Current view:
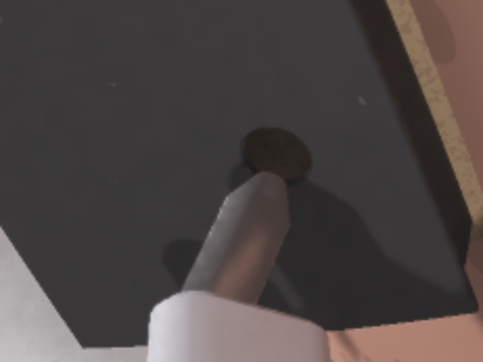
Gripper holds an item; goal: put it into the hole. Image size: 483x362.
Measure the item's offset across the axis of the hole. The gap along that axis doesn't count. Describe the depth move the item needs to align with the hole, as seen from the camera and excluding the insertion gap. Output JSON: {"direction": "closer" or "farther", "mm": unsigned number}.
{"direction": "closer", "mm": 2}

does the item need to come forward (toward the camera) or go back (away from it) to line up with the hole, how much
forward, 2 mm

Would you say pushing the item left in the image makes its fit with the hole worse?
No

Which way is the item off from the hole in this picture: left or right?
right

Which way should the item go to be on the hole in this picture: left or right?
left

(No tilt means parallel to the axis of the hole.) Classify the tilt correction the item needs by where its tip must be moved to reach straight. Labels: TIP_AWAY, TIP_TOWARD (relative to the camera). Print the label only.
TIP_AWAY
